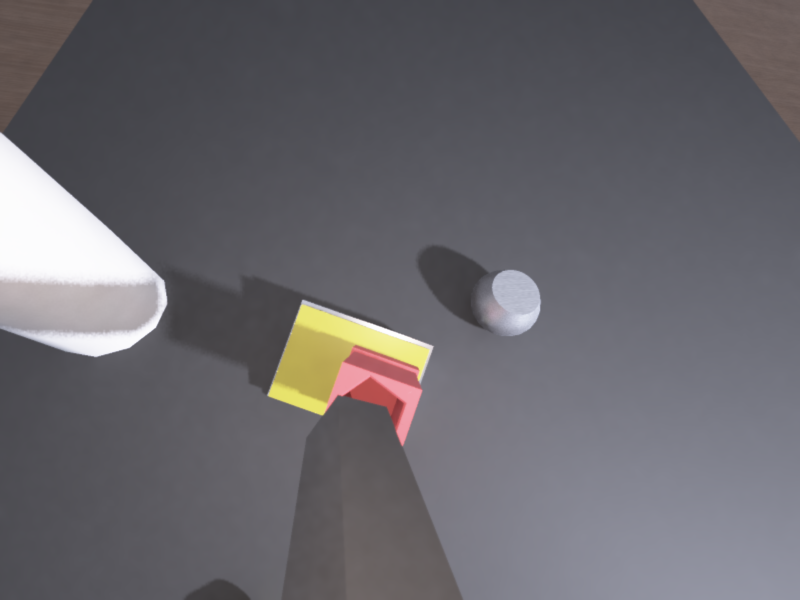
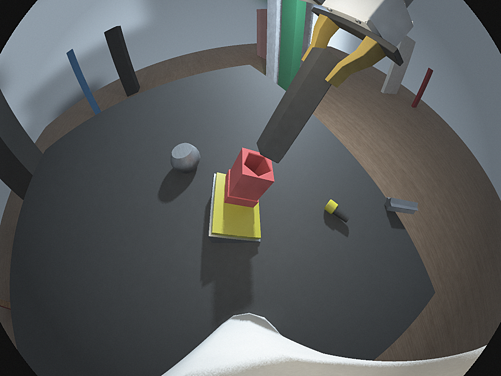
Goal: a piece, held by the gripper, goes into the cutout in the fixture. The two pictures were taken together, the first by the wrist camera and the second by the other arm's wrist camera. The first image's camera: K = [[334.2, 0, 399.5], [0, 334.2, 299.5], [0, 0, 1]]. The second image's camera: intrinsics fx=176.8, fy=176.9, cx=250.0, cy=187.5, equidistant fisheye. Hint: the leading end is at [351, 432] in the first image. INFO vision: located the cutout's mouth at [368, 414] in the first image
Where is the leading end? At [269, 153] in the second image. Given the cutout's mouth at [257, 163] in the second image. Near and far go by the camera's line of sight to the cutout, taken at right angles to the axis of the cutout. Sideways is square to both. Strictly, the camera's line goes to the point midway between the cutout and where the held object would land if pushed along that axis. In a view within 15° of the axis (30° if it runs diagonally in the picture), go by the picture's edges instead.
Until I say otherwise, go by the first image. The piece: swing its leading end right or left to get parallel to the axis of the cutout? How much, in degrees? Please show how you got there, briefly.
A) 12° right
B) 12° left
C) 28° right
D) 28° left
Leading end at [351, 432]
50 mm back along its center line: [361, 519]
If it were straight, that would be at [327, 498]
The difference has a component of 39.3 px right
At about 3.69 px/mm, that's 39.3 / 3.69 = 10.7 mm
Its rear end leans asin(10.7 / 50) = 12° that way, so its leading end points left
Final answer: A
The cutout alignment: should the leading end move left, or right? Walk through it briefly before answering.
Leading end at [351, 432], cutout at [368, 414]
Gap along the axis ≈ 25.7 mm
Pushed straight in, it lands at [358, 414]
Its miss has a component of 10.1 px left
Scale that way ≈ 2.02 px/mm
Offset = 10.1 / 2.02 = 5.0 mm
Final answer: Right
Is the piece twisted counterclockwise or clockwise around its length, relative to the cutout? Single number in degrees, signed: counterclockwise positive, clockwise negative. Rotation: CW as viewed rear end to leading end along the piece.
20
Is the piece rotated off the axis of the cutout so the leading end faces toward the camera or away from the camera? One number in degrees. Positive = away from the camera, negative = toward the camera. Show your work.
Leading end at [351, 432]
50 mm back along its center line: [361, 519]
If it were straight, that would be at [327, 498]
The difference has a component of 12.8 px away from the camera
At about 3.78 px/mm, that's 12.8 / 3.78 = 3.4 mm
Its rear end leans asin(3.4 / 50) = 4° that way, so its leading end points toward the camera
Final answer: -4
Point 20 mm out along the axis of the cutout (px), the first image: [365, 428]
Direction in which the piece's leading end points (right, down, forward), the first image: [-0.20, -0.09, 0.98]
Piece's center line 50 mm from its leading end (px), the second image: [293, 114]
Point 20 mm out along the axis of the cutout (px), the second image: [265, 153]
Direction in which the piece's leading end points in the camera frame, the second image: [-0.43, 0.68, 0.60]
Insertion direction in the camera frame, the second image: [-0.39, 0.52, 0.76]
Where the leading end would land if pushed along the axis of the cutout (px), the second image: [259, 167]
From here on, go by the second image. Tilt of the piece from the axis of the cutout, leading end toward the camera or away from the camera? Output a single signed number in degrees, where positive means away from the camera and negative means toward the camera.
-13
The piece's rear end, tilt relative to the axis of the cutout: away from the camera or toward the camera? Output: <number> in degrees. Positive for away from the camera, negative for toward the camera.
13
